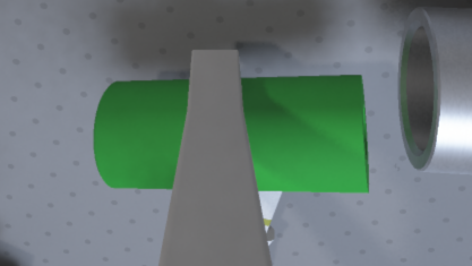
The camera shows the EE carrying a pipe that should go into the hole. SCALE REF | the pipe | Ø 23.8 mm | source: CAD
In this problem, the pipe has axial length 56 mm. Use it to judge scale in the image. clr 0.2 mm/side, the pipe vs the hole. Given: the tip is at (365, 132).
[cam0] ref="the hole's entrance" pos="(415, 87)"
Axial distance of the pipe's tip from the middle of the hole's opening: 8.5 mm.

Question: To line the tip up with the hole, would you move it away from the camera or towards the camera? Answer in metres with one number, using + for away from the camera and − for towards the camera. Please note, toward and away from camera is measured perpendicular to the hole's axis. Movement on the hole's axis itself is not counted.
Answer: -0.007
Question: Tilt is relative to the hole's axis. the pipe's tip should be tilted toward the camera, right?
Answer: no
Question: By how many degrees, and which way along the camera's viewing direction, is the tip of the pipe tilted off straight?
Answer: 12° toward the camera
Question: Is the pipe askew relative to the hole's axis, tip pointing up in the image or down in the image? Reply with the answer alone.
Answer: Up
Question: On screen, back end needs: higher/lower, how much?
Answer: Higher, 4°
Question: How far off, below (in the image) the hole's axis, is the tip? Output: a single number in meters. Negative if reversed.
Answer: 0.009
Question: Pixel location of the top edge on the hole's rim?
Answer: (414, 26)
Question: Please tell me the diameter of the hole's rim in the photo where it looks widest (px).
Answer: 124 px
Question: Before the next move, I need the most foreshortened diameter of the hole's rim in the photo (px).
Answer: 31 px
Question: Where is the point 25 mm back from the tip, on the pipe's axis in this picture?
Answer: (247, 132)
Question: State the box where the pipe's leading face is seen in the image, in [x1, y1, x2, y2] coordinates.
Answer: [360, 74, 369, 192]
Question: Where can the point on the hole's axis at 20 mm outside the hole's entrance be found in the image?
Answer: (313, 82)
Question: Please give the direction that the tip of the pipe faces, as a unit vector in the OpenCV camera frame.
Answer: [0.97, -0.07, -0.25]
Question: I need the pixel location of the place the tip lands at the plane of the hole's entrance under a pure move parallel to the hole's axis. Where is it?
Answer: (407, 134)
